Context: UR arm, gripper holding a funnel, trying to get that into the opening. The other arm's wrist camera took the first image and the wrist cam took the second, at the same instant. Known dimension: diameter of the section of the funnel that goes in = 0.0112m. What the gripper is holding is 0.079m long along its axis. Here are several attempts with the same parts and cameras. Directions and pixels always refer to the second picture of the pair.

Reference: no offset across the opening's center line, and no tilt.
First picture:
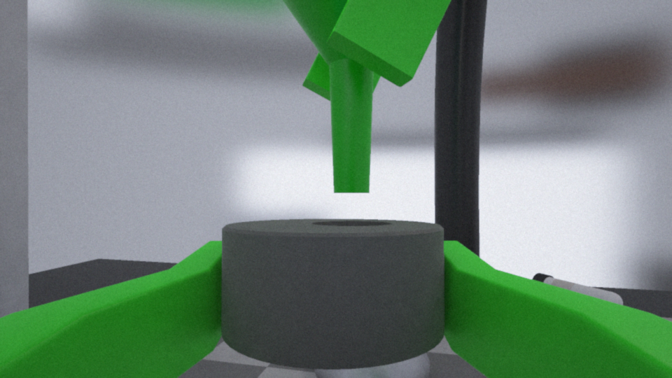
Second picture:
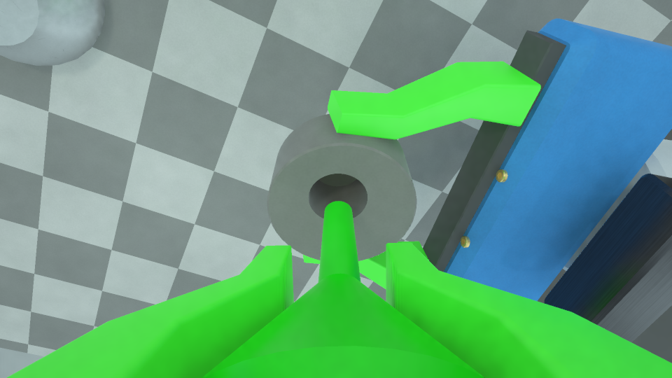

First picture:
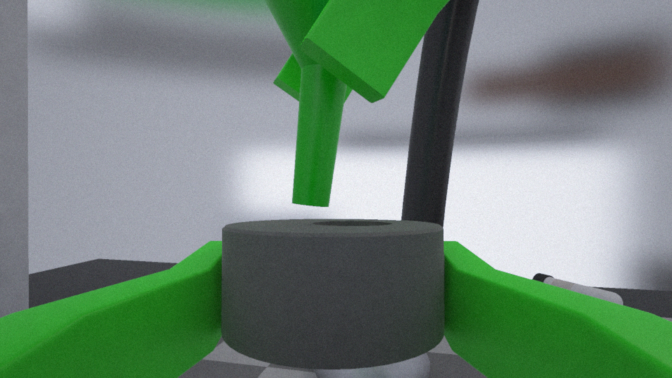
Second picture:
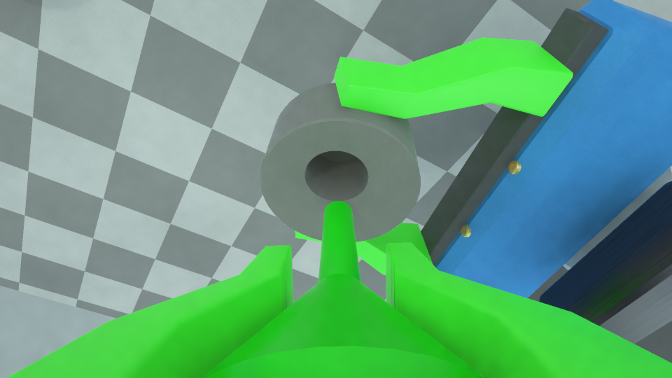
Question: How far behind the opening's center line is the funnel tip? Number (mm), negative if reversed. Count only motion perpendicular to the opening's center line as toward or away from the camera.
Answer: 10.7

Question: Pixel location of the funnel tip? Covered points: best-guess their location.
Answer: (338, 212)

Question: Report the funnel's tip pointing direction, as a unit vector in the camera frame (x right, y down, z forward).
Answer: [0.00, -0.56, 0.83]
